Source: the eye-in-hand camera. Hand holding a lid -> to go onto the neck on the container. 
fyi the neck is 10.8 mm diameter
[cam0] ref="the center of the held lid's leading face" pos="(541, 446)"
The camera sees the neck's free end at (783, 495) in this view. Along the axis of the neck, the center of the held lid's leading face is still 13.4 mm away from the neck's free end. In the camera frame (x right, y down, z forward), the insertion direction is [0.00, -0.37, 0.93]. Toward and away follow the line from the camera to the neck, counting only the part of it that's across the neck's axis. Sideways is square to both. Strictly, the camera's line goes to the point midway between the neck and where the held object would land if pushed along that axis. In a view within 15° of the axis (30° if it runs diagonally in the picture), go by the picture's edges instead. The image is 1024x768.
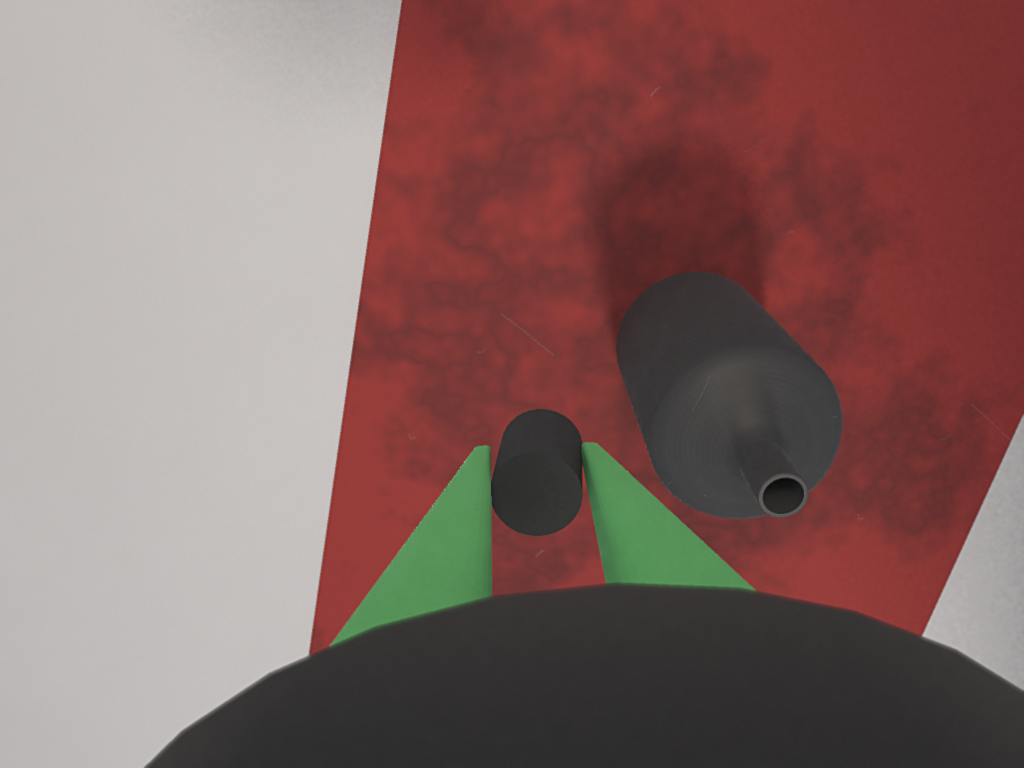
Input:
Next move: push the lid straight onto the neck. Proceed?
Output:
Not yet. Swing the lid's back end 4 deg right and 4 deg away from the camera, pivoting on its leading end. Move the lid 41.4 mm right and 36.4 mm away from the camera. Then push it straight on.

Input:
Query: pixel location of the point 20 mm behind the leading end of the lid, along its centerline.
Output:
(535, 493)

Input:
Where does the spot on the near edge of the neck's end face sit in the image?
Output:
(776, 475)

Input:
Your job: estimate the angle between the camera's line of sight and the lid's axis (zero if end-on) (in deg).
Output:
23 deg

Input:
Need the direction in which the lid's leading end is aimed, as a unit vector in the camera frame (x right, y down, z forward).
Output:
[0.08, -0.32, 0.94]

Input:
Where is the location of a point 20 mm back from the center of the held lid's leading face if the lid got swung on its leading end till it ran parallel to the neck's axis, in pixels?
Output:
(546, 498)

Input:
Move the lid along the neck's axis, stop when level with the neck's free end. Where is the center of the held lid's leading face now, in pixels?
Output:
(539, 418)
